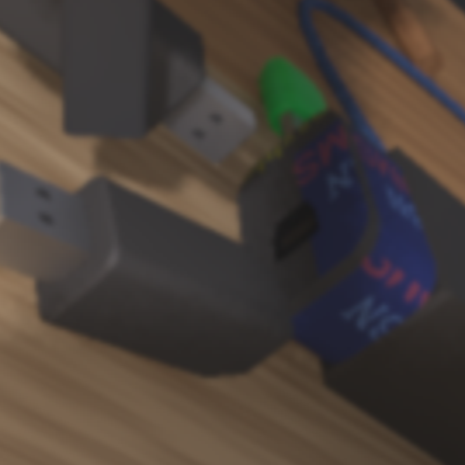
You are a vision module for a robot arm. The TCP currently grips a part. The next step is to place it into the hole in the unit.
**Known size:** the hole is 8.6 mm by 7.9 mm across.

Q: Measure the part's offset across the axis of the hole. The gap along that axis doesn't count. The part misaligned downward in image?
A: No

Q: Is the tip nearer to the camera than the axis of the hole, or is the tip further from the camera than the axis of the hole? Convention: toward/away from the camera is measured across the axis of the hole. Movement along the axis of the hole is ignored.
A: further

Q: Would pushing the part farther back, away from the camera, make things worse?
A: Yes

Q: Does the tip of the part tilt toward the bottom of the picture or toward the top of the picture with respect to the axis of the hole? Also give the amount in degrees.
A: 0°
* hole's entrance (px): (294, 229)
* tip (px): (235, 134)
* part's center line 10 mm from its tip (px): (184, 94)
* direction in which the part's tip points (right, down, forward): [0.73, 0.58, 0.37]
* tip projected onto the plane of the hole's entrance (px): (306, 189)
